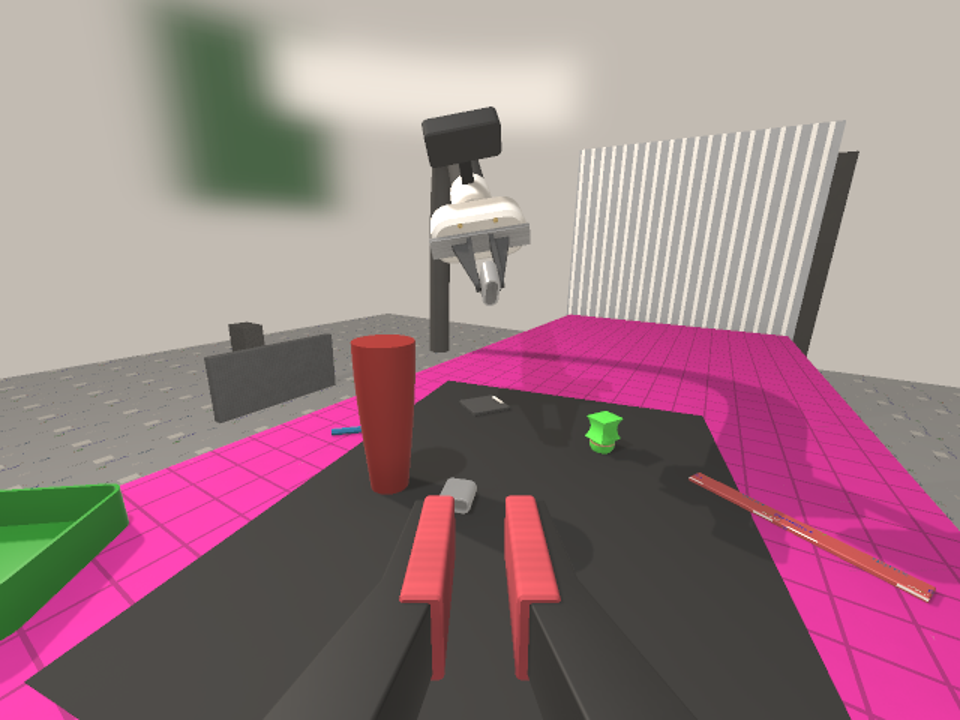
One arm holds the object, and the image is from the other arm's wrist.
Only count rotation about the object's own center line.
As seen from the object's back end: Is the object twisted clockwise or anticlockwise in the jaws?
Anticlockwise
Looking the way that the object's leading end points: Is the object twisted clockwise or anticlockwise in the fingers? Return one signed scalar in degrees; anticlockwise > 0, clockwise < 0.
12
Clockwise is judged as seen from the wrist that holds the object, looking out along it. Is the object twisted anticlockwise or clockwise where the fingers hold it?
Anticlockwise
